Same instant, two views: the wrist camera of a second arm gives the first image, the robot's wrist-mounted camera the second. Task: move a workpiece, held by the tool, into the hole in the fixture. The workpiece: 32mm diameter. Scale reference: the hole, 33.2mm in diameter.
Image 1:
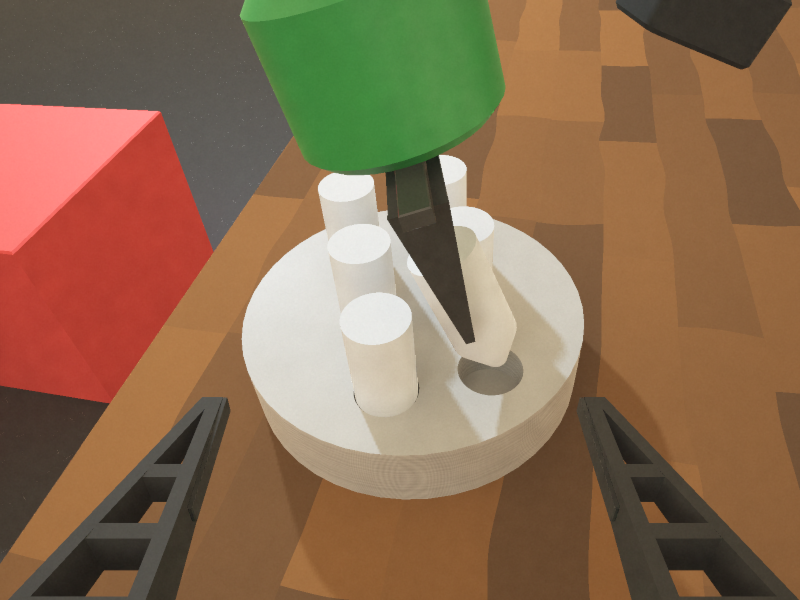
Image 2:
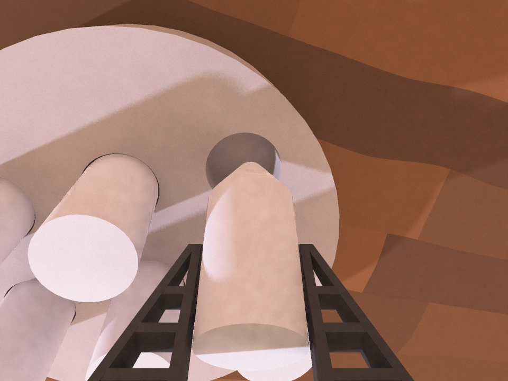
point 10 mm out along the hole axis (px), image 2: (245, 178)
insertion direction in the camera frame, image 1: [0.07, 0.71, 0.70]
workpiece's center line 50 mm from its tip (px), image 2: (250, 277)

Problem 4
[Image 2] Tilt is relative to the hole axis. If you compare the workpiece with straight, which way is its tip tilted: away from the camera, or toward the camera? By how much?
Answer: Toward the camera, 19 degrees

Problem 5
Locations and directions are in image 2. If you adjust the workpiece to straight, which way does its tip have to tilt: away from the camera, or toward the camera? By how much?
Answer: Away from the camera, 19 degrees
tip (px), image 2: (250, 170)
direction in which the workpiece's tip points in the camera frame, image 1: [0.42, 0.70, 0.58]
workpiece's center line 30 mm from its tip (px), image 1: (476, 318)
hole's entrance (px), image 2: (243, 169)
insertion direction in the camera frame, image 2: [-0.10, -0.41, 0.91]

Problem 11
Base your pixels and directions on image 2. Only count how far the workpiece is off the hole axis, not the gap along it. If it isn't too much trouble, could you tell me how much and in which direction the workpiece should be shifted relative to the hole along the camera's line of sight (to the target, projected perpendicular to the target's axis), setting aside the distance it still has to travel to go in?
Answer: 2.6 mm away from the camera

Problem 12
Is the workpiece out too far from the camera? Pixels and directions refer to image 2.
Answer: No
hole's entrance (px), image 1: (490, 368)
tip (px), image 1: (497, 359)
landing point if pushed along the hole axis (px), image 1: (497, 371)
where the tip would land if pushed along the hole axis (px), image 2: (248, 162)
